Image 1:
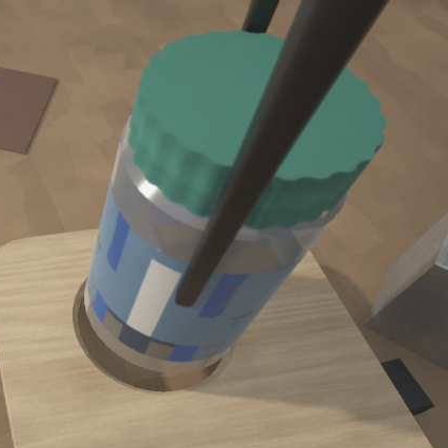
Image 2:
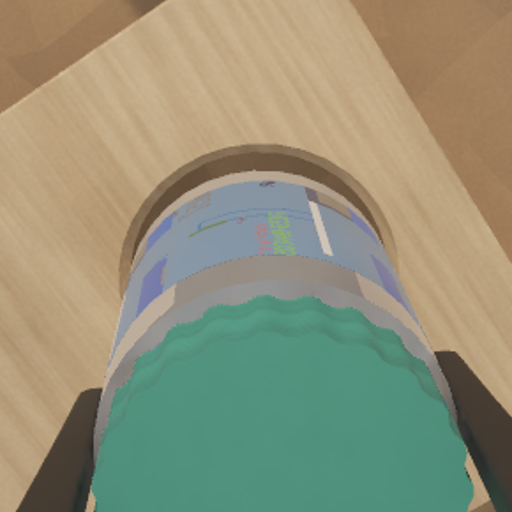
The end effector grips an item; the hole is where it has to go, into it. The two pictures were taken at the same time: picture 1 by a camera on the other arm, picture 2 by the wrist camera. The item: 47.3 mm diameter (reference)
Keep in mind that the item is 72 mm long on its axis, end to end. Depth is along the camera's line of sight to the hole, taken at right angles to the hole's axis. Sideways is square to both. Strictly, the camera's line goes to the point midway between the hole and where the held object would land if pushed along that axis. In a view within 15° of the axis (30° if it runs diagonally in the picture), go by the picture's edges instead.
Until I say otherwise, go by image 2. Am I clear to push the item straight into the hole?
Yes. It's lined up and straight, so guide it straight in.
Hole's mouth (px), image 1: (153, 320)
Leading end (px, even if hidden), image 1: (159, 306)
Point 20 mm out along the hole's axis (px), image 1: (170, 283)
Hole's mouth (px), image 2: (259, 281)
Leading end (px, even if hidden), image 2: (260, 296)
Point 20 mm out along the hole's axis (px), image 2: (263, 321)
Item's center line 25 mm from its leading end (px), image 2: (266, 351)
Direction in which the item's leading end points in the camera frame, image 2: [-0.04, -0.32, 0.95]
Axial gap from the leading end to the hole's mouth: 8 mm
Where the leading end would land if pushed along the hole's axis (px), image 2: (258, 281)
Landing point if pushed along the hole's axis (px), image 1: (153, 320)
